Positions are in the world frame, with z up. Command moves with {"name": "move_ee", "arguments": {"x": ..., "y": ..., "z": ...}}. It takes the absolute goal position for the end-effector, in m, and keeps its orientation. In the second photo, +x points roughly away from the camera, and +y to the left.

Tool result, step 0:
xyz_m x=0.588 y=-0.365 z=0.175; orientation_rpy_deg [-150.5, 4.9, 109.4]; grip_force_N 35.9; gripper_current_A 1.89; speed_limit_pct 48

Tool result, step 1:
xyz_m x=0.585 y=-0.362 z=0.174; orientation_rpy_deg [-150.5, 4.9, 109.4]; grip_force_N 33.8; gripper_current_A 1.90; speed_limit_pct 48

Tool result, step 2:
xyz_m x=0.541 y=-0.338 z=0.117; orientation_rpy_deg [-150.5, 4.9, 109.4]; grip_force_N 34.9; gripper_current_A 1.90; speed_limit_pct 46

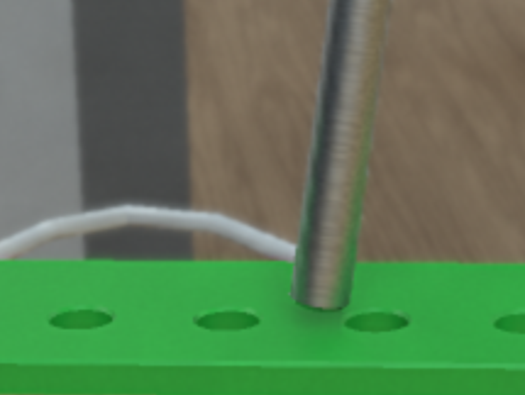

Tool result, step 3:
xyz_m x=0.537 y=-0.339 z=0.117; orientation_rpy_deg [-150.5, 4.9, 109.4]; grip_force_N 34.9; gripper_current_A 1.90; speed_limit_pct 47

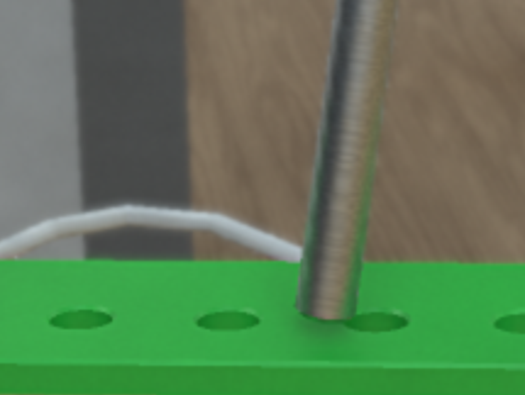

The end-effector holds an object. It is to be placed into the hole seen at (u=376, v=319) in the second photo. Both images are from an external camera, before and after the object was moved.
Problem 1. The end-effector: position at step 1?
x=0.585 y=-0.362 z=0.174

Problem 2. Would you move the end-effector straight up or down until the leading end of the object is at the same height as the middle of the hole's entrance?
{"name": "move_ee", "arguments": {"x": 0.537, "y": -0.339, "z": 0.115}}
